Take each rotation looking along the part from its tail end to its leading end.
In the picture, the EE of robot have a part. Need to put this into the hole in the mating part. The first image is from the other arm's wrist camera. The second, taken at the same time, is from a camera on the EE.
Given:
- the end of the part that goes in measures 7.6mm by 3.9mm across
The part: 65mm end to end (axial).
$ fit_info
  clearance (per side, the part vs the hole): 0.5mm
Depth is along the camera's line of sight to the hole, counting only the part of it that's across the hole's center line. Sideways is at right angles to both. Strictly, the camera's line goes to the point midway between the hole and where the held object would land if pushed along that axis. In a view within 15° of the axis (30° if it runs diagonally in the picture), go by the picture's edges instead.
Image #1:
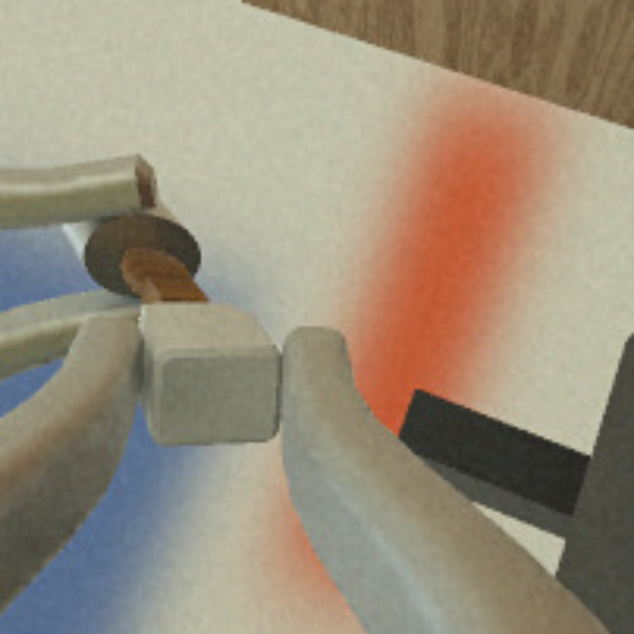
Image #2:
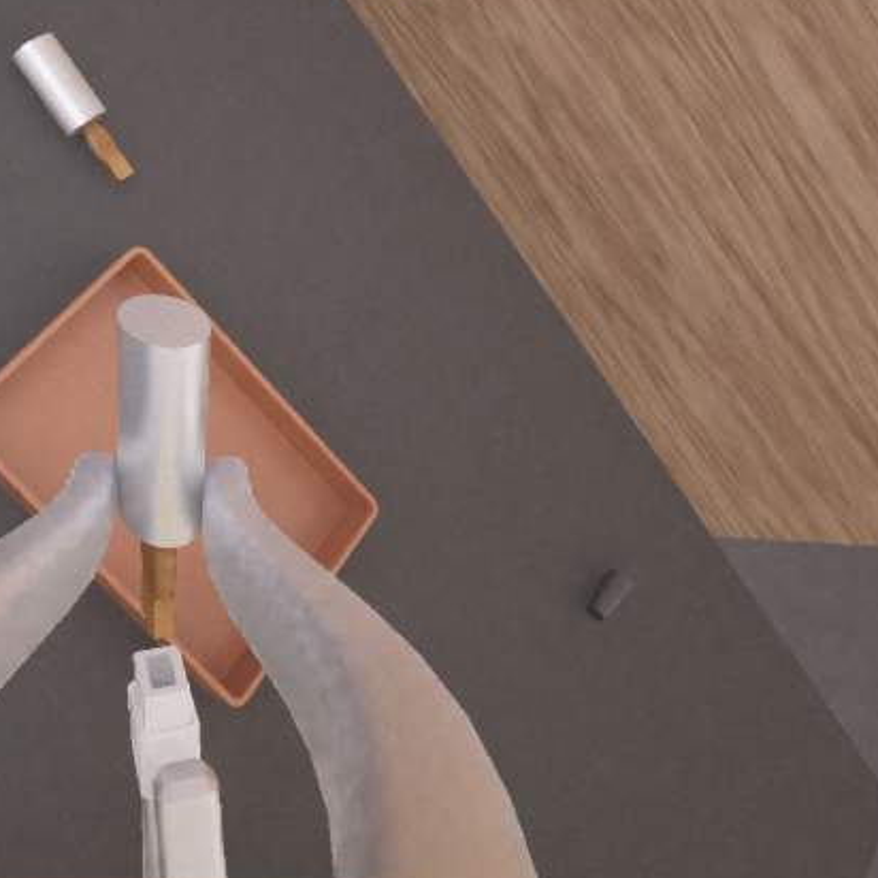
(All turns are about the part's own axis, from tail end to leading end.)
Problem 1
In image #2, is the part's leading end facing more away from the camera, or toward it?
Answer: Away

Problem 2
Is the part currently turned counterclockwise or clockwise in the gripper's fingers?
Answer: Counterclockwise
